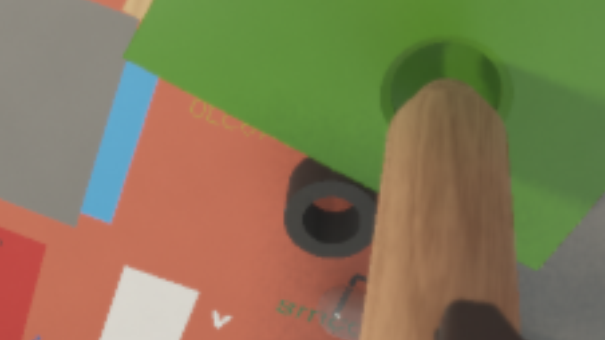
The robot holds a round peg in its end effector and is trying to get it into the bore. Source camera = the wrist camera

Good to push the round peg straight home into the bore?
No. Swing the round peg's rear end 4° right, pivoting on its tip. Then guide it straight in.

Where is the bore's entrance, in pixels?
(446, 96)

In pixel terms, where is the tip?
(447, 107)

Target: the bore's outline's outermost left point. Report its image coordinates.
(390, 103)

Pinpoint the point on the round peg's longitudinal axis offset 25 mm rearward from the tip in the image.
(446, 184)

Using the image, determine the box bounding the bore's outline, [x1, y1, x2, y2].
[390, 45, 502, 144]

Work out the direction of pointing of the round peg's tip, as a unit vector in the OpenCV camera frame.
[0.13, -0.40, 0.91]

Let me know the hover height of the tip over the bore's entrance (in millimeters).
4.2

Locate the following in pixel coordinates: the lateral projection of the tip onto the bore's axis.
(448, 107)

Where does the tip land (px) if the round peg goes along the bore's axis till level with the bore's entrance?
(446, 96)

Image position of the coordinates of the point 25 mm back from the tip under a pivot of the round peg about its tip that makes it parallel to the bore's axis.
(457, 184)
